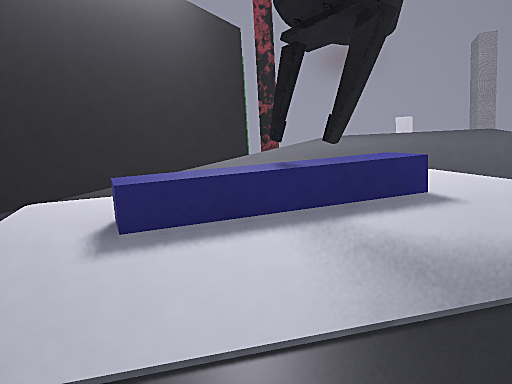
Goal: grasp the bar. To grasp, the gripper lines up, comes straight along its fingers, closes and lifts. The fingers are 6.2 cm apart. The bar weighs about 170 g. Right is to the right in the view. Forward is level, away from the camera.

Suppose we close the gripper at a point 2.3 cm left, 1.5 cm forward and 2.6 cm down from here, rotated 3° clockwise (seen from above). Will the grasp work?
No.
